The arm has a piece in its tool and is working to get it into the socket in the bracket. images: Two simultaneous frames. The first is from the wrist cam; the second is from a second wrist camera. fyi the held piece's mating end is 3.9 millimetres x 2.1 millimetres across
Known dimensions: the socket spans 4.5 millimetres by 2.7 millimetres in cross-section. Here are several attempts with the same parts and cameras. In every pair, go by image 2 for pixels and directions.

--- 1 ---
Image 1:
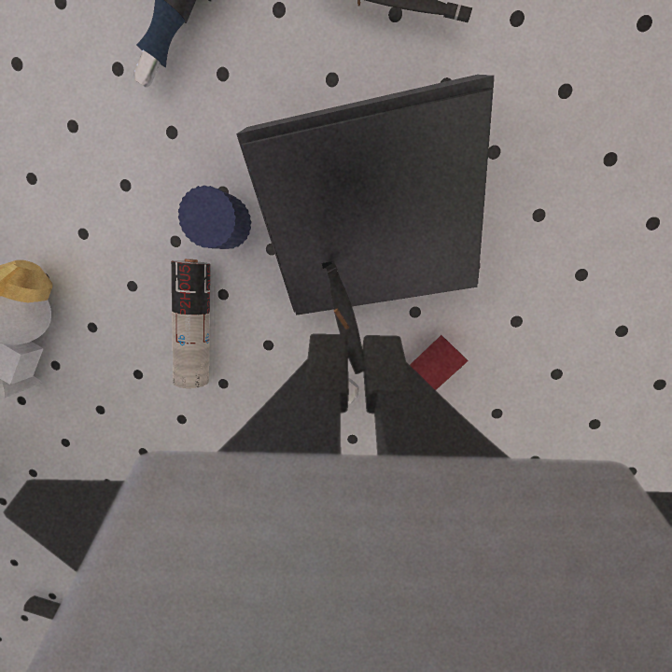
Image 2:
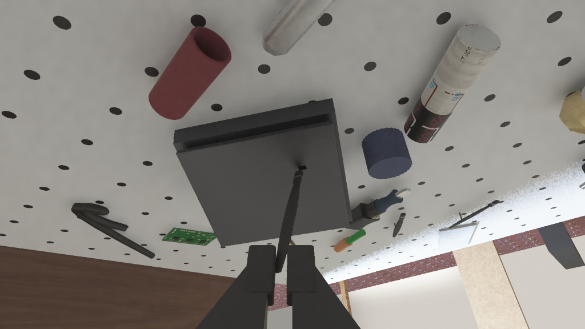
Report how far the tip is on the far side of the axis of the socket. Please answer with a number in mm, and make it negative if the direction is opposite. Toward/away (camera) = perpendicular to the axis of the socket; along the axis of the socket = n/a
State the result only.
0.7
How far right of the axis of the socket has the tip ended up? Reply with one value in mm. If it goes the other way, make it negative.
-1.8
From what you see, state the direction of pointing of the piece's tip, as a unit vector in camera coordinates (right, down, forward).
[0.14, -0.58, 0.81]

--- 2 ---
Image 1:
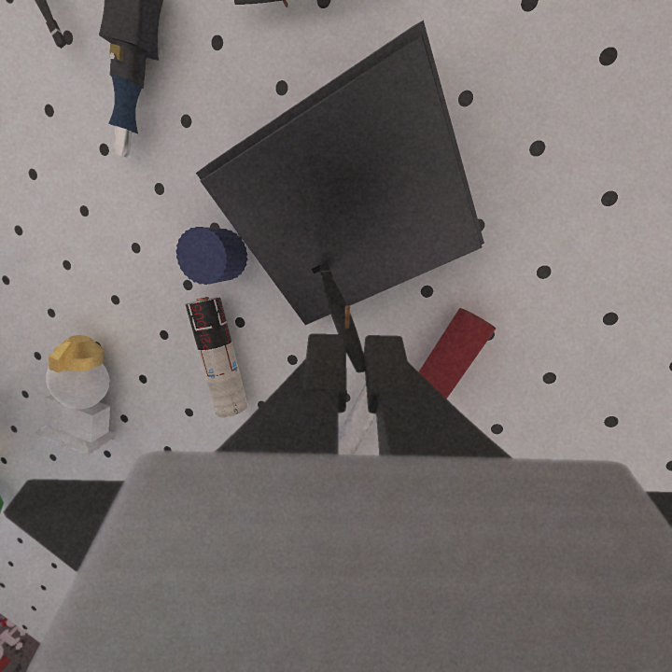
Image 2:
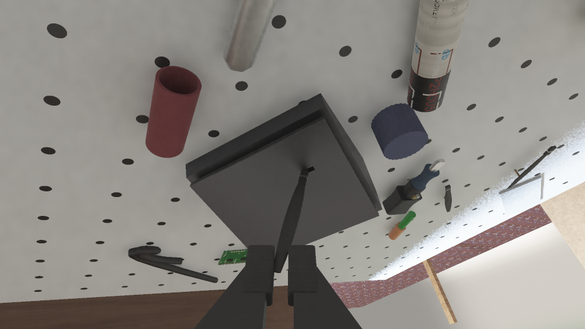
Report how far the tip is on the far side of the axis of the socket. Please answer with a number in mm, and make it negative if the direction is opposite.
0.8
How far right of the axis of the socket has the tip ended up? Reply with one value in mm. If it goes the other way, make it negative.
-2.9
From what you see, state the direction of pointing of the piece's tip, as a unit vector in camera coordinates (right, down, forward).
[0.19, -0.58, 0.79]

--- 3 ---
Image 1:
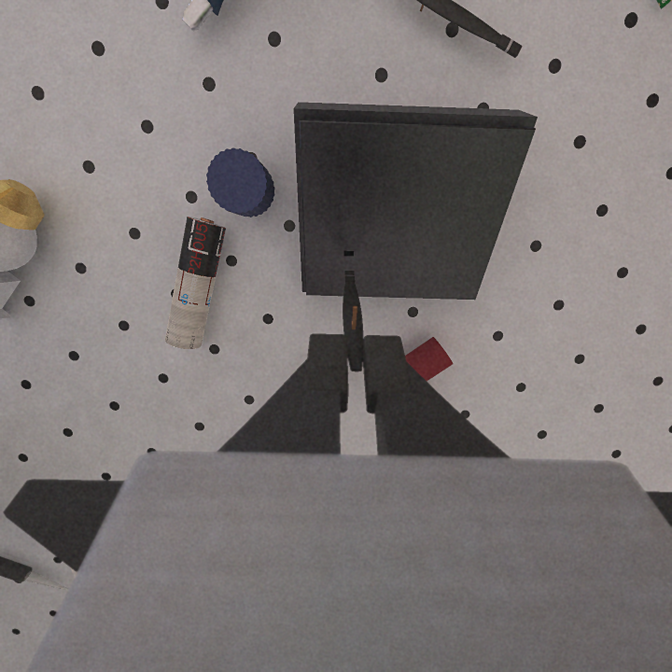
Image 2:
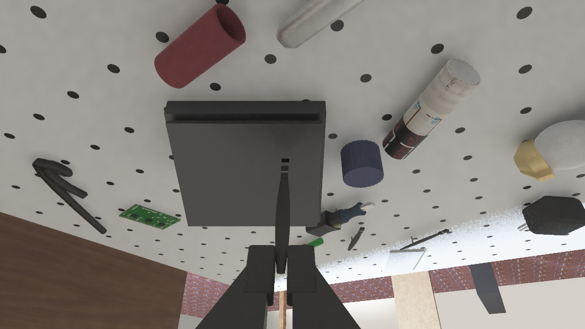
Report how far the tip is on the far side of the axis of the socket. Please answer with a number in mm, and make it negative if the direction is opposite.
-3.0
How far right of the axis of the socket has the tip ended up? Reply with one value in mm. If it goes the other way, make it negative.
-0.2
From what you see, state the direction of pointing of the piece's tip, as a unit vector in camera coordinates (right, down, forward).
[0.00, -0.62, 0.78]

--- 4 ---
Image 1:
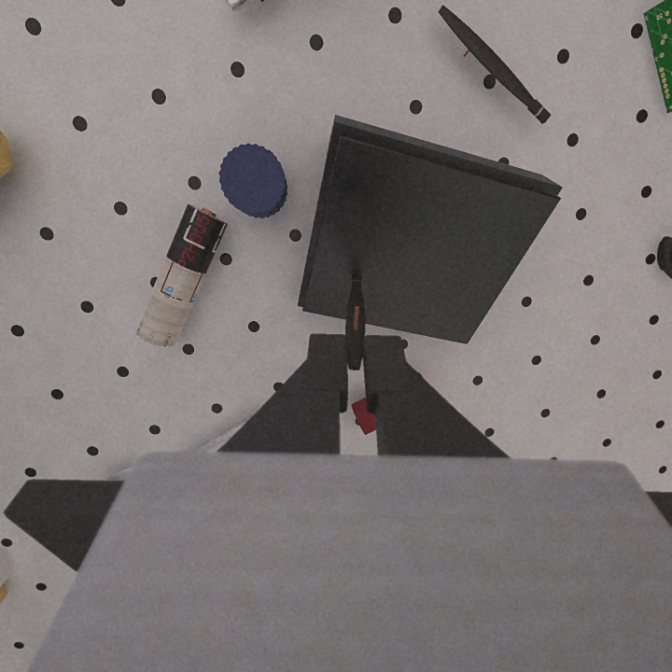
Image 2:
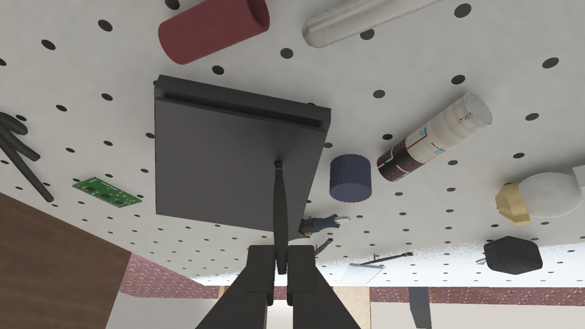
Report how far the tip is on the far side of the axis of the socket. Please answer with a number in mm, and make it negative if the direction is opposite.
0.1
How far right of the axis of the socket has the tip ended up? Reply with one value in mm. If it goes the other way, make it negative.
0.1
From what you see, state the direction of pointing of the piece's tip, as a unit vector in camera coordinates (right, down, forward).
[-0.05, -0.66, 0.75]

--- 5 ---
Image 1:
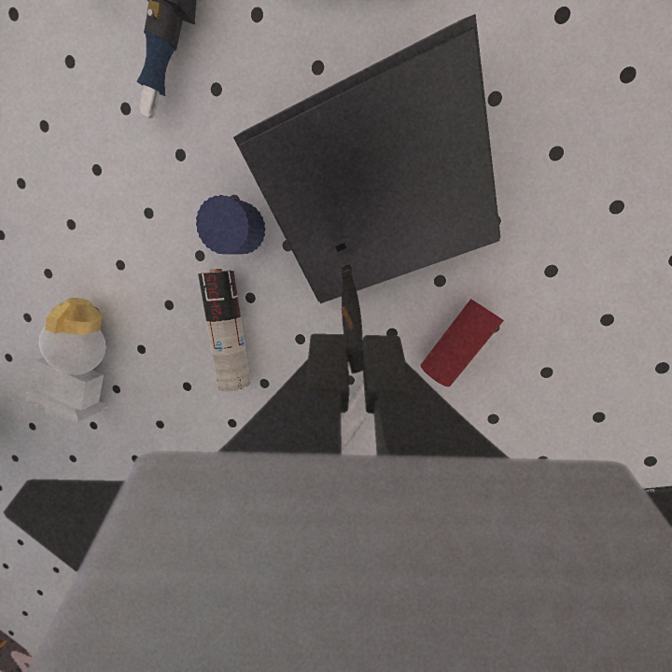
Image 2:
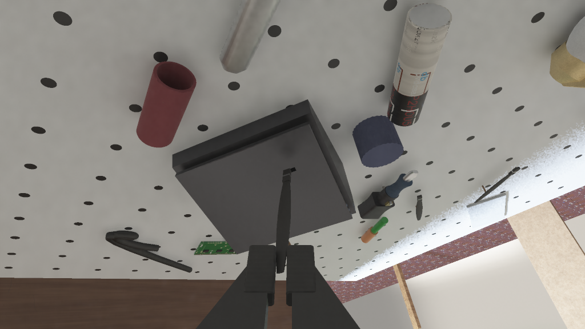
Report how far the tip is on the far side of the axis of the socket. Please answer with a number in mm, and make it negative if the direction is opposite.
-5.5
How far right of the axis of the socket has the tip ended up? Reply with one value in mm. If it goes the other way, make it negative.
-2.7
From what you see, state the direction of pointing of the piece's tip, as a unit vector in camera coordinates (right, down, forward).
[0.03, -0.59, 0.81]

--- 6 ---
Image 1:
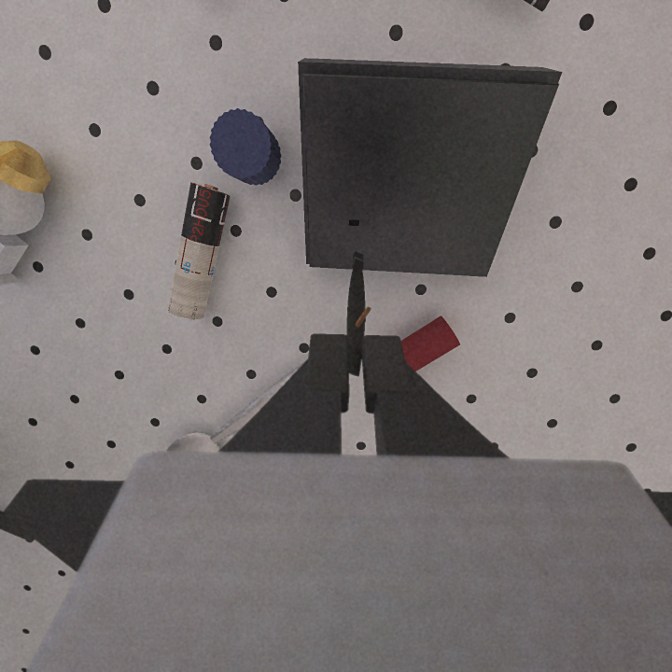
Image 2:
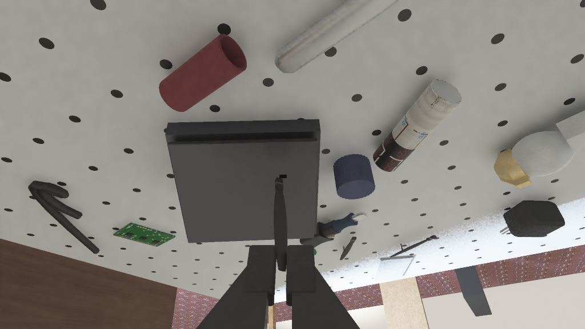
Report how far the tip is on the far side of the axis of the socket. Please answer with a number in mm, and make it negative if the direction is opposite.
-7.2
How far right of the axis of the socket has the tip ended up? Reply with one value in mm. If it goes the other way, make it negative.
-2.5
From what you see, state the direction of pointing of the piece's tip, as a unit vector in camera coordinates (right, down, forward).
[-0.05, -0.50, 0.87]
